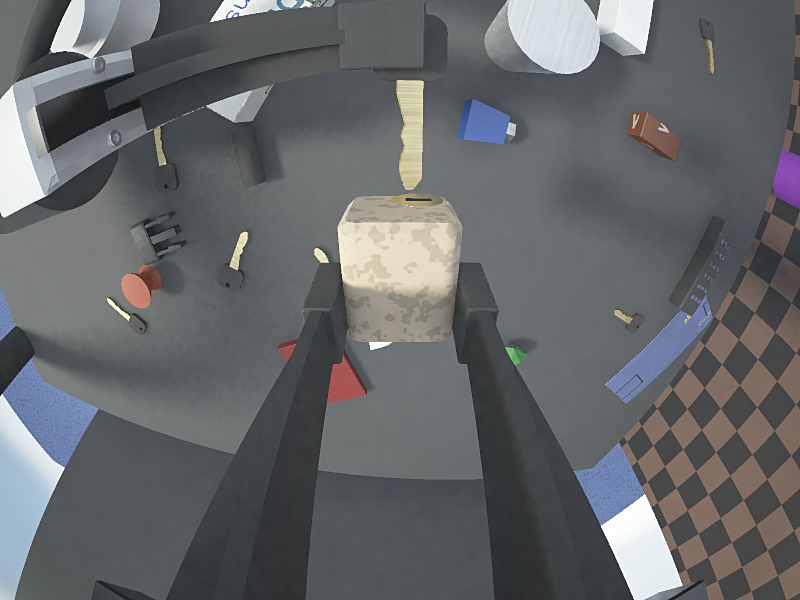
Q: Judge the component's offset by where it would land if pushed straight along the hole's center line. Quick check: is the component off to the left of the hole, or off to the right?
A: It's off to the left.
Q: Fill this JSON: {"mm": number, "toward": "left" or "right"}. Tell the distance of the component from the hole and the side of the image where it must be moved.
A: {"mm": 3, "toward": "right"}
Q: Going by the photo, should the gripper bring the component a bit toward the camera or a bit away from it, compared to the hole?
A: A bit toward the camera, 7 mm.
